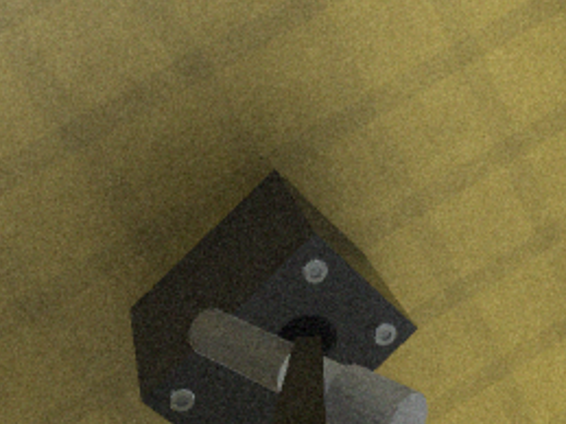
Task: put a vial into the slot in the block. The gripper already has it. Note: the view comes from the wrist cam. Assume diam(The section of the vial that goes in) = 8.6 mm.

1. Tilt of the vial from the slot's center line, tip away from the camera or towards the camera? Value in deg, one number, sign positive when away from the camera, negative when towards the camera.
-11.3
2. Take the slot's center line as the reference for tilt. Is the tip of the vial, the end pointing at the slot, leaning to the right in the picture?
No
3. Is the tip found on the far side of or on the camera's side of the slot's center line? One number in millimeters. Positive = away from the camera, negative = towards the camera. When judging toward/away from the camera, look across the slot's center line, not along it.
-17
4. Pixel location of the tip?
[205, 329]
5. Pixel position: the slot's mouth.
[306, 343]
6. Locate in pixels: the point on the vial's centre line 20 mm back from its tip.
[284, 367]
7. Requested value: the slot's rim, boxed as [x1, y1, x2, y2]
[278, 317, 333, 368]
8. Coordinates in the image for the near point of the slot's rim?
[297, 319]
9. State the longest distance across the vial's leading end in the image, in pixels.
43 px
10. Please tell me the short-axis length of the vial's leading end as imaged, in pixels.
28 px
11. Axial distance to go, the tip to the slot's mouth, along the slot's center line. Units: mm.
9 mm
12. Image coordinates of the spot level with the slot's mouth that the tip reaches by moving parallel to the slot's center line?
[198, 306]
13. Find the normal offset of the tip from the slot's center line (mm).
24 mm
